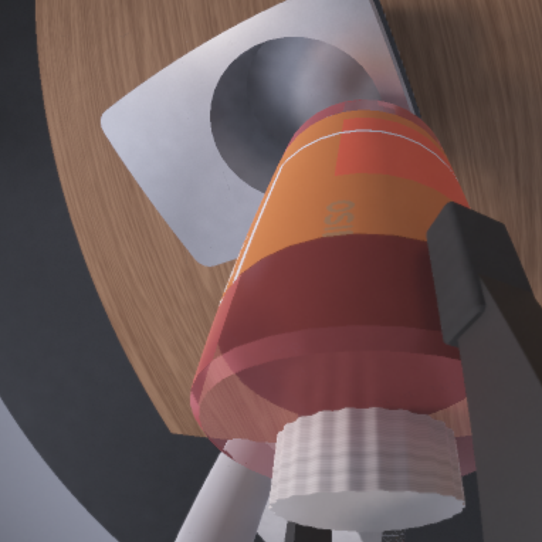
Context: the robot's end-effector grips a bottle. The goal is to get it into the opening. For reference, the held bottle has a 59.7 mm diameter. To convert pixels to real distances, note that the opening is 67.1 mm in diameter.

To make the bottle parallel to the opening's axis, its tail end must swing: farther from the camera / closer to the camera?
farther

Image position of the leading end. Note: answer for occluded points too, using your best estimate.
(364, 178)

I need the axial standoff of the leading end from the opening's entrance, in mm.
11

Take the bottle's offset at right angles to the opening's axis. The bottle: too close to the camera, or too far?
Too far

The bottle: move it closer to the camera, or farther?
Closer

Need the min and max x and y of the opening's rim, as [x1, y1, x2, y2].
[210, 36, 384, 201]

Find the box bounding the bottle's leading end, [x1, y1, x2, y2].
[288, 103, 440, 240]

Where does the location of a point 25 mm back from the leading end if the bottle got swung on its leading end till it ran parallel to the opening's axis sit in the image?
(362, 218)

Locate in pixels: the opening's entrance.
(294, 125)
